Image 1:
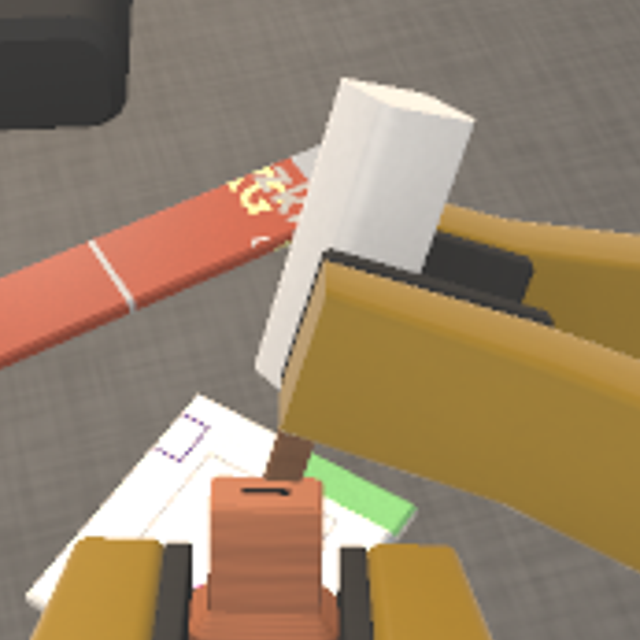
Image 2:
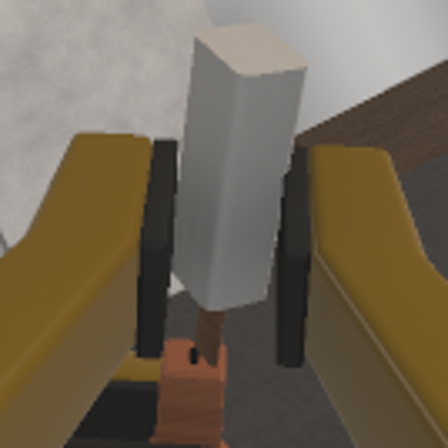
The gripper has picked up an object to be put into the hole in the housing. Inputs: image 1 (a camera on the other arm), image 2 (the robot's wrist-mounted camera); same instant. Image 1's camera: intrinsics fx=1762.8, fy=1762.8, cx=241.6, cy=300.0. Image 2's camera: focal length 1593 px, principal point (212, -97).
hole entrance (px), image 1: (266, 491)
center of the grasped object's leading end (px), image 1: (282, 479)
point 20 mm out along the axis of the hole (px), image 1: (271, 252)
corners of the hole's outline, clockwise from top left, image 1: (241, 488), (291, 489), (291, 495), (241, 493)
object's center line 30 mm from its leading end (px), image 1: (400, 123)
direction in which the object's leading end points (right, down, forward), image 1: [-0.29, 0.91, 0.28]
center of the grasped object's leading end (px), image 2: (205, 355)
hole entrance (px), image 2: (194, 356)
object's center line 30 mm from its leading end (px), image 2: (248, 68)
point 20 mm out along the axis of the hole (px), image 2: (209, 146)
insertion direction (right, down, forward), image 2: [-0.07, 0.99, 0.08]
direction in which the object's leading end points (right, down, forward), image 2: [-0.12, 0.93, 0.35]
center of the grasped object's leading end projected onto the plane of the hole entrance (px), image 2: (204, 361)
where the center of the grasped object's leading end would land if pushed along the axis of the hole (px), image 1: (282, 486)
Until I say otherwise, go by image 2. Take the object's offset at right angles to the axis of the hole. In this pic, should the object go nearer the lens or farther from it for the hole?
Farther
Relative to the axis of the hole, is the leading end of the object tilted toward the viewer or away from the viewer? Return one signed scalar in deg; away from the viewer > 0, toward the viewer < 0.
+16
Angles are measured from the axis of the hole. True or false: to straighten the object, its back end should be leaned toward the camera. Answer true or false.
false
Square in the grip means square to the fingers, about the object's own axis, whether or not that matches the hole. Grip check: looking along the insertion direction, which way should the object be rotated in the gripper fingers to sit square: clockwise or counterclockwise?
Clockwise
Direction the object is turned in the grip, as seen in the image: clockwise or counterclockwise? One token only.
counterclockwise
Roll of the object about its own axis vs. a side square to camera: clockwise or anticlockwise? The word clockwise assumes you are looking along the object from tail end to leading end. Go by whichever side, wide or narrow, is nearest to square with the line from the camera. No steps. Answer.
anticlockwise
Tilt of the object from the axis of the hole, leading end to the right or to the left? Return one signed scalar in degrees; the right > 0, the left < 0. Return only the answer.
-4
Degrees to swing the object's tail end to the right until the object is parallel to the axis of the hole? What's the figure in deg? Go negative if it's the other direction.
-4
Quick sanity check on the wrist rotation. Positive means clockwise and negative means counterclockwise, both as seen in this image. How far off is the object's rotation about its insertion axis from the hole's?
-32°
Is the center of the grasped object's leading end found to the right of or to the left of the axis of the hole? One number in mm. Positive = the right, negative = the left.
+1.0
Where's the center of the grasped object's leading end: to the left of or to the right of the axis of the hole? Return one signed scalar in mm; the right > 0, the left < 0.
+1.0
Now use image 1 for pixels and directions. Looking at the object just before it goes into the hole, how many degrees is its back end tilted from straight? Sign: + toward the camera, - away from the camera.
-4°
